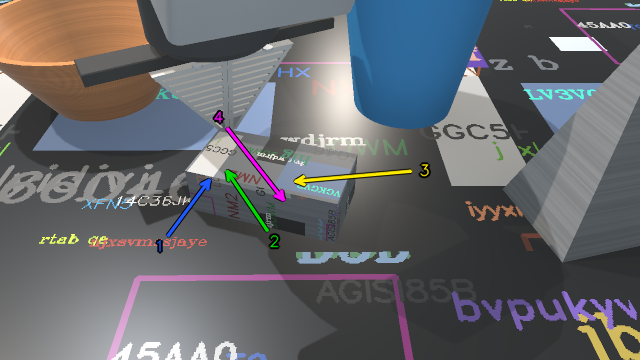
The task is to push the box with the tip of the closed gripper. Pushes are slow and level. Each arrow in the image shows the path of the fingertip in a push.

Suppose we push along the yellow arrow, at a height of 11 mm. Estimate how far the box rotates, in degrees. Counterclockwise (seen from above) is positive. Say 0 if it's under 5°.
0
